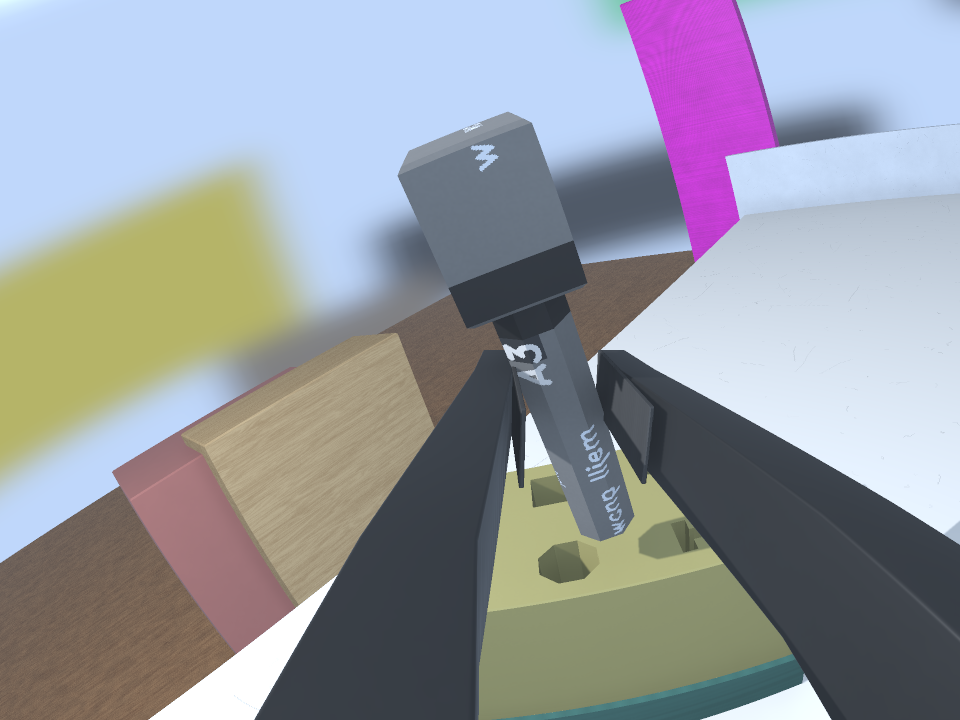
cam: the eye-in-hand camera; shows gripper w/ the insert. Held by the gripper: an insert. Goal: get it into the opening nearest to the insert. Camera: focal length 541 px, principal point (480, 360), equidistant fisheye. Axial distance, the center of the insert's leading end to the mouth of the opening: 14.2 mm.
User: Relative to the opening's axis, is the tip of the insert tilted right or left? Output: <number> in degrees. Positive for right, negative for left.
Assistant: +7.8

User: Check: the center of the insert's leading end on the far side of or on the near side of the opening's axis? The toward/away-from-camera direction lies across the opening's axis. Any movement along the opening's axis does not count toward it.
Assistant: near side

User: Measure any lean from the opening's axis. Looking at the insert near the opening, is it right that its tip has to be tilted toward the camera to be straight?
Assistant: Yes

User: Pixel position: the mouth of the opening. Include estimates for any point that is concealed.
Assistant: (568, 561)

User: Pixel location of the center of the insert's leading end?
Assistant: (605, 518)

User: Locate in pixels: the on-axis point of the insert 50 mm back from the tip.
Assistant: (553, 374)

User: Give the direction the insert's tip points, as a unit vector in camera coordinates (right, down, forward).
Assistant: [0.36, 0.80, 0.48]

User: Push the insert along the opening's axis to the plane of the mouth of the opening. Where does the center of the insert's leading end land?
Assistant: (610, 556)
